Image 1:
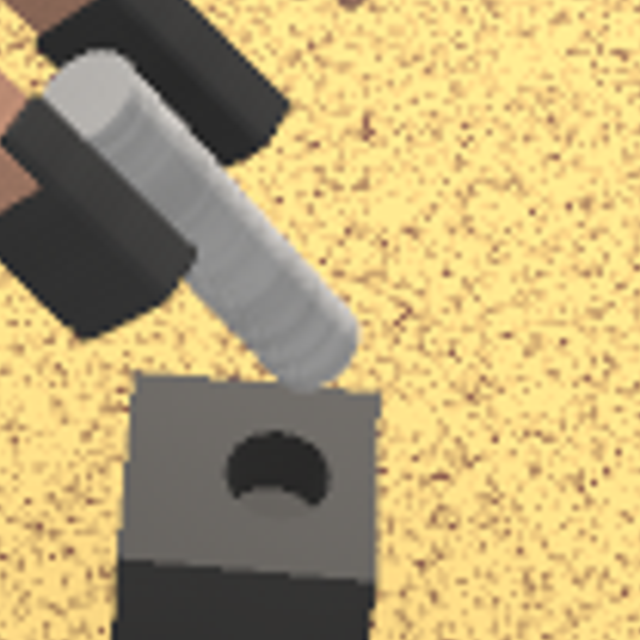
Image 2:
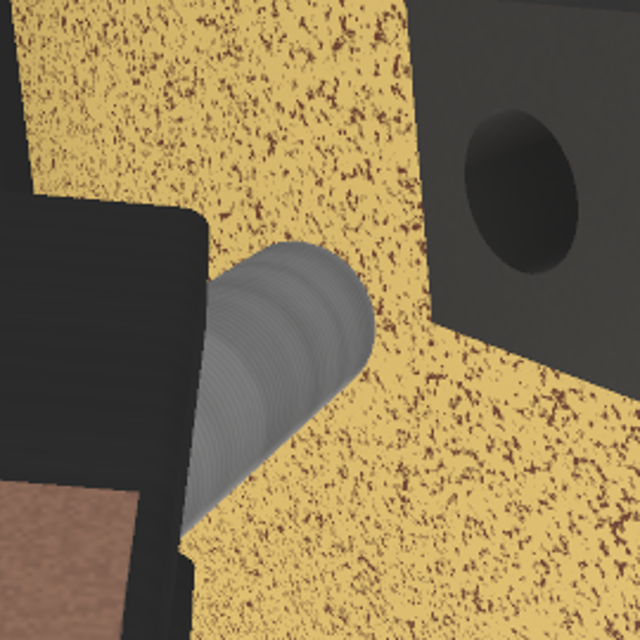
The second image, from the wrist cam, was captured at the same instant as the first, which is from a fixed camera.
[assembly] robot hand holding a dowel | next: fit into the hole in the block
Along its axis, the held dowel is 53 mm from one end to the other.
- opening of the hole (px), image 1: (278, 474)
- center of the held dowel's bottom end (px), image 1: (314, 346)
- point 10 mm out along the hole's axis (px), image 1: (284, 424)
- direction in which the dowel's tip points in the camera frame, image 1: [0.52, 0.61, 0.59]
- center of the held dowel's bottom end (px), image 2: (301, 320)
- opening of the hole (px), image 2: (518, 193)
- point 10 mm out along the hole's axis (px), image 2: (418, 231)
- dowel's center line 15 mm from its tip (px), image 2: (210, 389)
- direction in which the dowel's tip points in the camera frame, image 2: [0.43, -0.45, 0.78]
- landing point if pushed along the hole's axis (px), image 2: (497, 243)
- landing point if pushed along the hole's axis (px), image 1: (302, 446)

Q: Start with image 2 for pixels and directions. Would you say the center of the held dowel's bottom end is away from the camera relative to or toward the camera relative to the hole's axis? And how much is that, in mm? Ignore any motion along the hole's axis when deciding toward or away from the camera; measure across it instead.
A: away, 4.4 mm

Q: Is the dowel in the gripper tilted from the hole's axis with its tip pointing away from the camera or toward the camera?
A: away

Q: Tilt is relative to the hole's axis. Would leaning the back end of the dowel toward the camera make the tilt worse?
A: Yes

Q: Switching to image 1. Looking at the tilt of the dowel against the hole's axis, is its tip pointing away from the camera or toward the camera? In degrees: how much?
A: away, 9°

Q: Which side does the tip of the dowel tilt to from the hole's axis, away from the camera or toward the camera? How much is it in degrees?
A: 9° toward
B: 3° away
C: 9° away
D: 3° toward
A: C
